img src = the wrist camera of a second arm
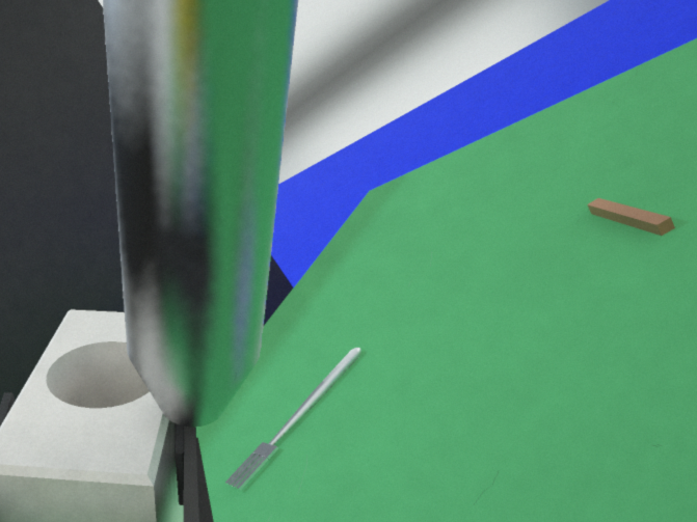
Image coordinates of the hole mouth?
(104, 372)
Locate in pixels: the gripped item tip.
(192, 404)
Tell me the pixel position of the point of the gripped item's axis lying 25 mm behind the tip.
(194, 302)
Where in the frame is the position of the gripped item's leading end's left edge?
(160, 406)
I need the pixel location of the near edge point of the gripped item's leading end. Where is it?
(196, 426)
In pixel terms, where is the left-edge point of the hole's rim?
(46, 376)
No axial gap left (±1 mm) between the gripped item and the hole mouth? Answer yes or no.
Yes
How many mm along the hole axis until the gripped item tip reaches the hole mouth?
0.6 mm
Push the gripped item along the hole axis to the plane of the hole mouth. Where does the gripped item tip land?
(192, 406)
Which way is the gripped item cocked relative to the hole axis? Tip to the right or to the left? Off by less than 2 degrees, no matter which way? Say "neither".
neither
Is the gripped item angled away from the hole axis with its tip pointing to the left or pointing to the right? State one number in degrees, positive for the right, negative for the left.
-1.2
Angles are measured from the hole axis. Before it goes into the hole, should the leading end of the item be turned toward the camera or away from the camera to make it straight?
toward
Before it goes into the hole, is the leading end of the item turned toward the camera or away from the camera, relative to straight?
away
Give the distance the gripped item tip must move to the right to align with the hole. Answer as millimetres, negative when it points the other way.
-18.5
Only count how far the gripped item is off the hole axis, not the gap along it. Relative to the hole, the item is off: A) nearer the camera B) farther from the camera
A
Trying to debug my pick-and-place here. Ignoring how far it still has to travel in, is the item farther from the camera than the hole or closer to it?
Closer
